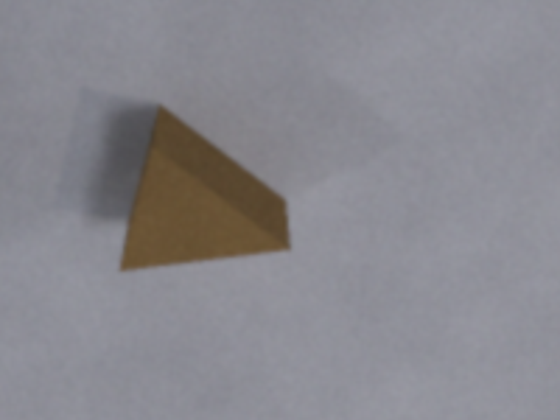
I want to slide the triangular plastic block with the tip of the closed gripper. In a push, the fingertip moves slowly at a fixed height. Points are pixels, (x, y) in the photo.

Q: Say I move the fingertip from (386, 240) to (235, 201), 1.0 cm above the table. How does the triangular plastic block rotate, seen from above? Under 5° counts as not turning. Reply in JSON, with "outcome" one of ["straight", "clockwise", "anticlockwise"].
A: {"outcome": "straight"}

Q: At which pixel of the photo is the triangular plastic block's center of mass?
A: (189, 199)

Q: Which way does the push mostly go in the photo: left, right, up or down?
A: left
